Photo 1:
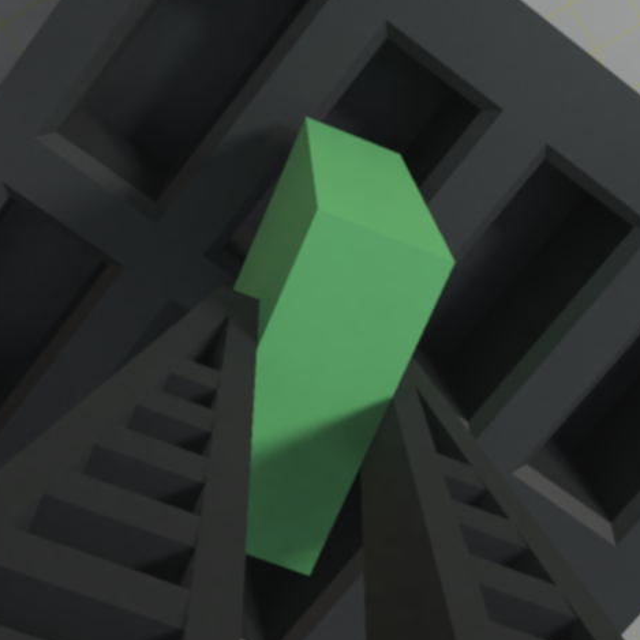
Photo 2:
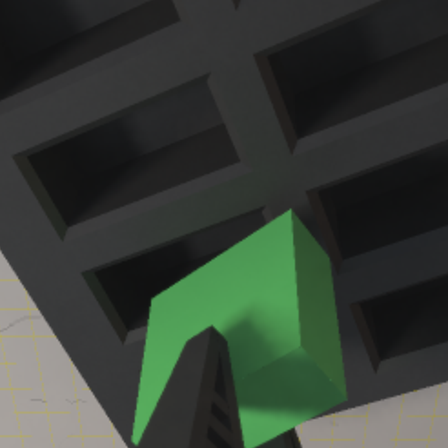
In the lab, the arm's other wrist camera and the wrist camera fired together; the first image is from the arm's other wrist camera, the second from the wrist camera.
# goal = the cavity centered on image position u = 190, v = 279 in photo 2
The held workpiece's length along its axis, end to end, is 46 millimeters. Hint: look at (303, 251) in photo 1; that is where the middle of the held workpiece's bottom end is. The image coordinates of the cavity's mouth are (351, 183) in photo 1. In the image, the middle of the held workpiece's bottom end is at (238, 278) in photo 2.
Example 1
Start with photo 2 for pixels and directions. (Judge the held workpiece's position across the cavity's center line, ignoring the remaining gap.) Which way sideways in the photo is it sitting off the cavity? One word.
right
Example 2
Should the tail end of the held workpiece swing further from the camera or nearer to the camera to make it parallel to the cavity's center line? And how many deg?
0°
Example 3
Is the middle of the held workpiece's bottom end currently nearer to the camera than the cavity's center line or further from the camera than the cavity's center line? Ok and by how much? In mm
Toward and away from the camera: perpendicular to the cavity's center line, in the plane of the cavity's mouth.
Nearer, 4 mm
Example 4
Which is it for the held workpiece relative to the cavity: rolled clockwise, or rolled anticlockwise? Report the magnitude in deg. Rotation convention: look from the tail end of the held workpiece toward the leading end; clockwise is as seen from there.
Anticlockwise, 15°
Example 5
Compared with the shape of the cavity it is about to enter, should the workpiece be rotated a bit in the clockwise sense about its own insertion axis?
Yes
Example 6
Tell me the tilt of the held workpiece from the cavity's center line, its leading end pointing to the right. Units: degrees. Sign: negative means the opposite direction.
0
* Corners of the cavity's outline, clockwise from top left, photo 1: (388, 38), (484, 112), (316, 320), (221, 253)
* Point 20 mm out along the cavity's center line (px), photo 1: (362, 223)
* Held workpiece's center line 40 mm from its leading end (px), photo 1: (311, 373)
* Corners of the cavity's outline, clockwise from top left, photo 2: (92, 276), (261, 216), (290, 282), (127, 336)
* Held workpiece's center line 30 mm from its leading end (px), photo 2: (237, 365)
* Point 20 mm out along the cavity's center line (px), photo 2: (186, 332)
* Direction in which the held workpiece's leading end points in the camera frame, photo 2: [0.07, -0.66, 0.75]
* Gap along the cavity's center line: 5 mm
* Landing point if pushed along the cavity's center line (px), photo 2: (238, 265)
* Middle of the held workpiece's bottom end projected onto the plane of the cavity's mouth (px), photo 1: (302, 239)
